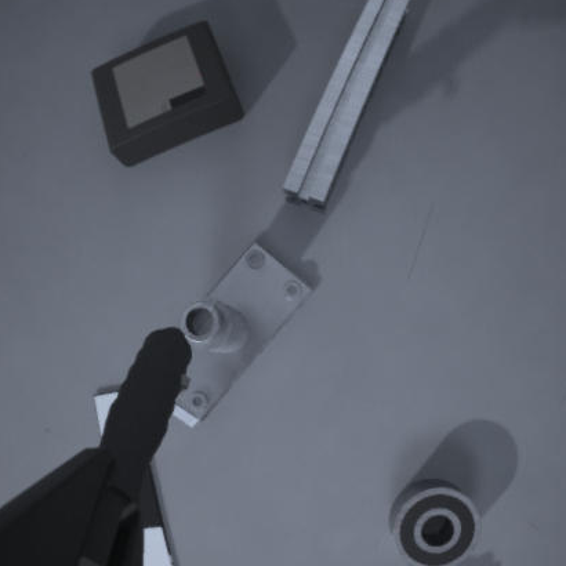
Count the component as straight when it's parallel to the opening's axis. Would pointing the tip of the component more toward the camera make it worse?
No
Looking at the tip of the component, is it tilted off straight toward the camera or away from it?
Away
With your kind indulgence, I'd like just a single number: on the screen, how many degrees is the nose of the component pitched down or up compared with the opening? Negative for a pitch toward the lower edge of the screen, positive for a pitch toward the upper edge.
+29°
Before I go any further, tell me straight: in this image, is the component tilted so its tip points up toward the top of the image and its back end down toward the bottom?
Yes
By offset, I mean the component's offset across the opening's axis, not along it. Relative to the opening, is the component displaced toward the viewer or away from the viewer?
Away from the viewer
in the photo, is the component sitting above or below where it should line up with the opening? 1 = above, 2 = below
2
